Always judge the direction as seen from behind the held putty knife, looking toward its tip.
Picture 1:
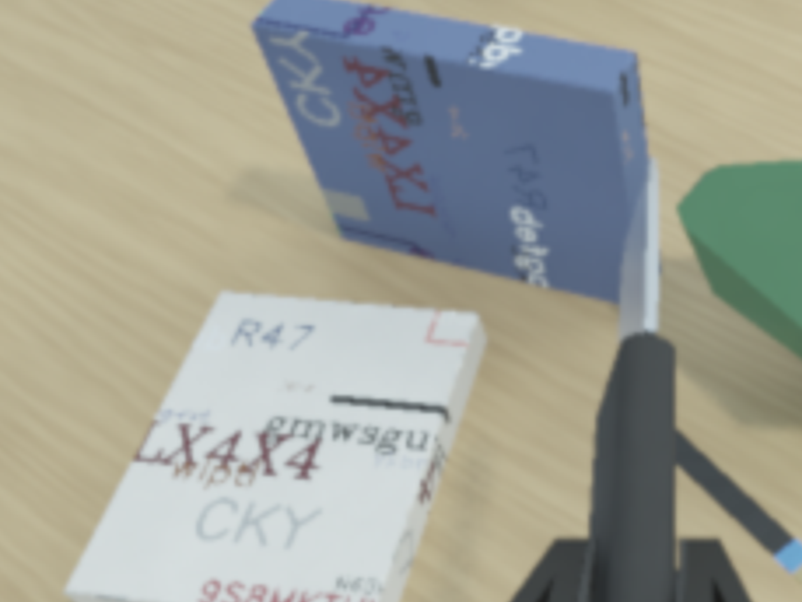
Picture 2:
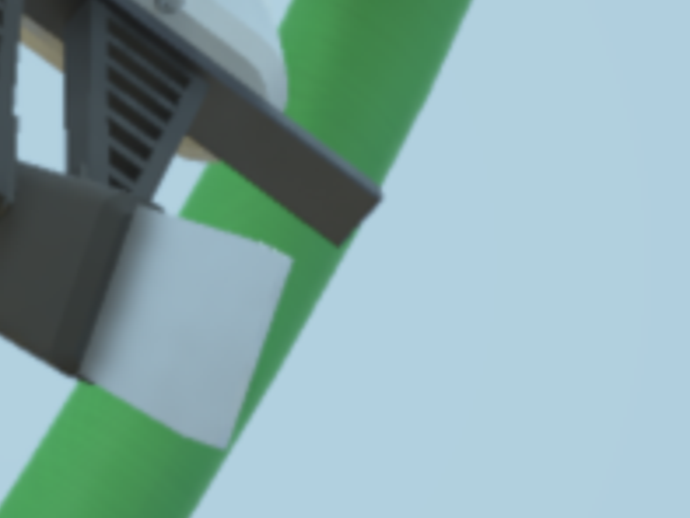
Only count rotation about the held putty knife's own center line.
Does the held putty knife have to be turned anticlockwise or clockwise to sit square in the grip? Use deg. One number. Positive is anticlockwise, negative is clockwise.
16
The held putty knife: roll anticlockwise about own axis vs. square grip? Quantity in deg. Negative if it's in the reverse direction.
-16
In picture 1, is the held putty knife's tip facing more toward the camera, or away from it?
away
